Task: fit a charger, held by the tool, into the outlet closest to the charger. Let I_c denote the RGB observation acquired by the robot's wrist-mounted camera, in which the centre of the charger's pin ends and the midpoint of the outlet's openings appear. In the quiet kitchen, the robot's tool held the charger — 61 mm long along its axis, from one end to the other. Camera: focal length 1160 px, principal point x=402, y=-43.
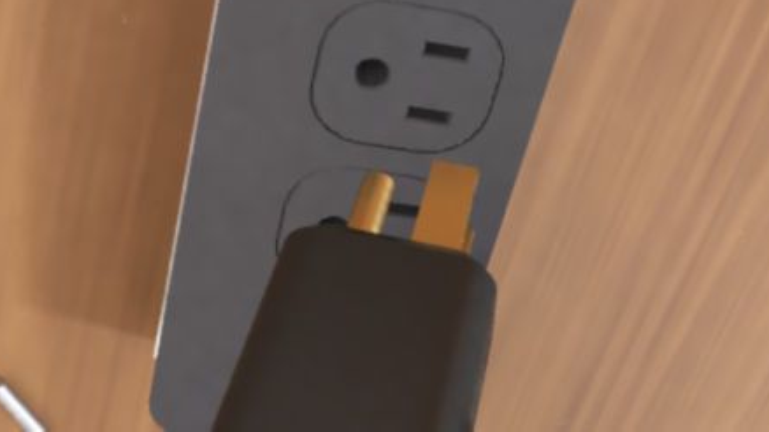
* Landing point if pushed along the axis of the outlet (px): x=407, y=78
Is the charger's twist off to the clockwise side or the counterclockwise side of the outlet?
counterclockwise
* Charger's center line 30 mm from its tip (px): x=365, y=375
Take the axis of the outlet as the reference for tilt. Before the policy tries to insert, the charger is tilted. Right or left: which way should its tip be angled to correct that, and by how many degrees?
Left, 18 degrees
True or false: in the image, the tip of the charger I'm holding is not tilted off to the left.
True
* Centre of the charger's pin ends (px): x=419, y=188
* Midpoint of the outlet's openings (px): x=406, y=79
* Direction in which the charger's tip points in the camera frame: [0.23, -0.61, 0.76]
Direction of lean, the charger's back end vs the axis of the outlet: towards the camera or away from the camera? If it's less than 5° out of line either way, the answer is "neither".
Away
